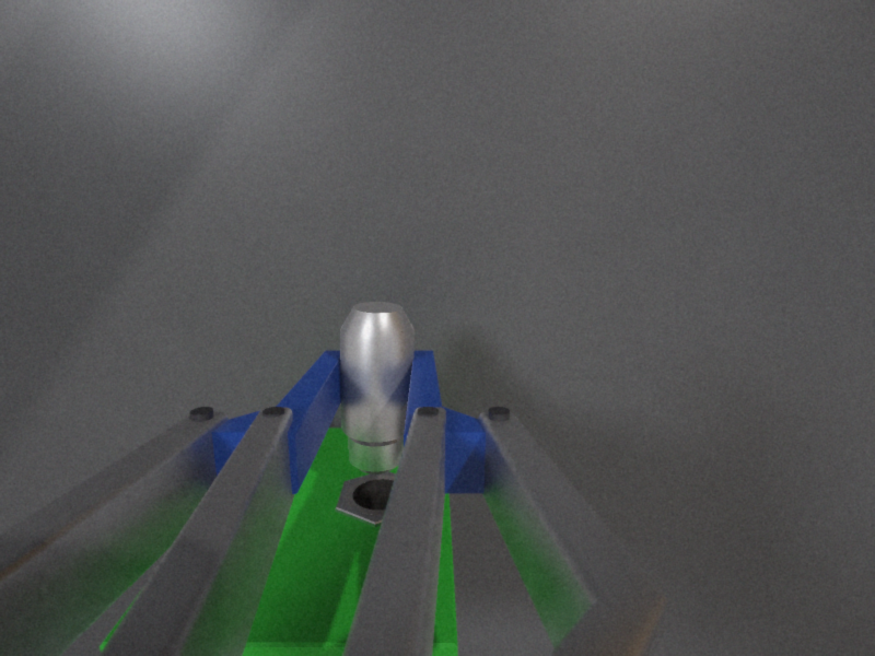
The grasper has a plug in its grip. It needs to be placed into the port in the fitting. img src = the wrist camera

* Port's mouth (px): (380, 493)
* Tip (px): (376, 463)
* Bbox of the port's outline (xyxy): [352, 479, 407, 510]
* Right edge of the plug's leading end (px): (395, 463)
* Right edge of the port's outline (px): (407, 492)
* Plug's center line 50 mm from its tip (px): (377, 316)
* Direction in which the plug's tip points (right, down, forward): [-0.04, 0.96, 0.28]
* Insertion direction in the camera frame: [-0.02, 0.97, 0.25]
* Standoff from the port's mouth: 12 mm
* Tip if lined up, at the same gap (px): (379, 462)
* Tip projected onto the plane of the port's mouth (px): (376, 495)
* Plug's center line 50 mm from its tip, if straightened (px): (373, 315)
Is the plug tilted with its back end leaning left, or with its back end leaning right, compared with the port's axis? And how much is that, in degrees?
Right, 1°
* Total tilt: 2°
